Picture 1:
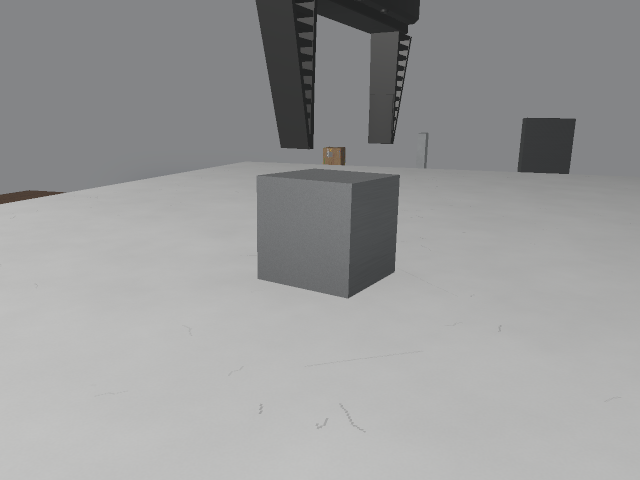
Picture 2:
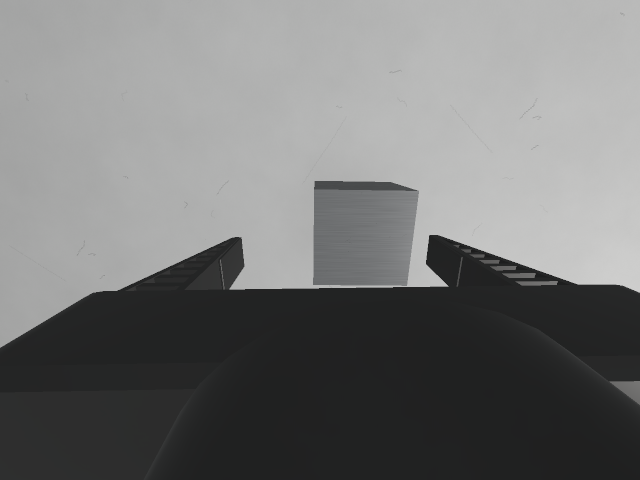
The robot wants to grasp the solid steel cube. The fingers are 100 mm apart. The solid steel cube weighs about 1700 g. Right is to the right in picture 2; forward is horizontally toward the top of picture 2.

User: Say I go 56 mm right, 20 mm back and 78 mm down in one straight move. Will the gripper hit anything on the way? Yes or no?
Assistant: Yes
